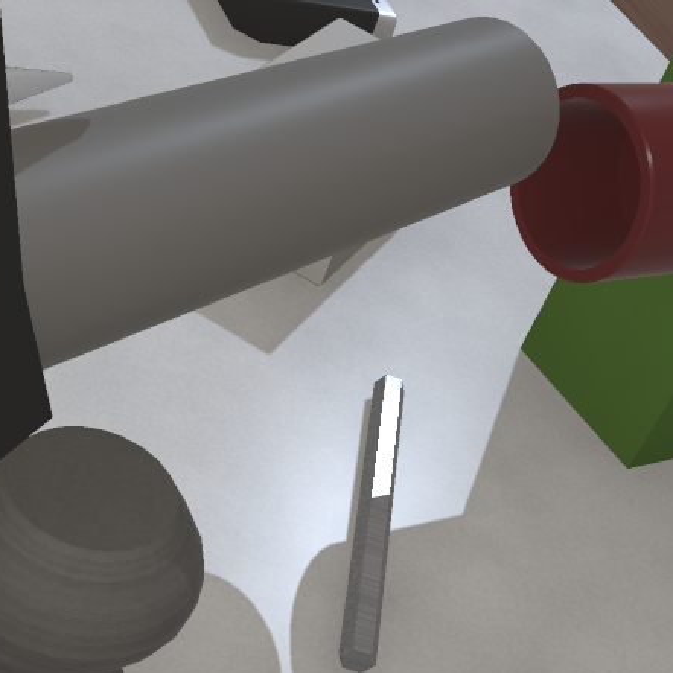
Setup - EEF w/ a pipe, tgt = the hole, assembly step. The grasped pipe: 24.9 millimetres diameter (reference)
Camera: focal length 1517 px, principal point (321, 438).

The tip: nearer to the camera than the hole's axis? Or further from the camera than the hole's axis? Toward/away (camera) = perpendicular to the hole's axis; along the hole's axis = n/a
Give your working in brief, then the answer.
Tip at (486, 103), hole at (576, 184)
Gap along the axis ≈ 14.5 mm
Pushed straight in, it lands at (556, 102)
Its miss has a component of 19.1 px further from the camera
Scale that way ≈ 4.74 px/mm
Offset = 19.1 / 4.74 = 4.0 mm
So: Further
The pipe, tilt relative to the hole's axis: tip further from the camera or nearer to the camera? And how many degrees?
Further, 14 degrees
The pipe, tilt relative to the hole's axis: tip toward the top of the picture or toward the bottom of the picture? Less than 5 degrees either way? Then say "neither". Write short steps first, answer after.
Tip at (486, 103)
50 mm back along its center line: (264, 174)
If it were straight, that would be at (196, 107)
The difference has a component of 69.6 px toward the bottom of the picture
At about 8.1 px/mm, that's 69.6 / 8.1 = 8.6 mm
Its back end leans asin(8.6 / 50) = 10° that way, so its tip points toward the top of the picture
So: Up
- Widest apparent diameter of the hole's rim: 171 px
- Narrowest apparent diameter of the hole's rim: 122 px
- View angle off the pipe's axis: 35 degrees
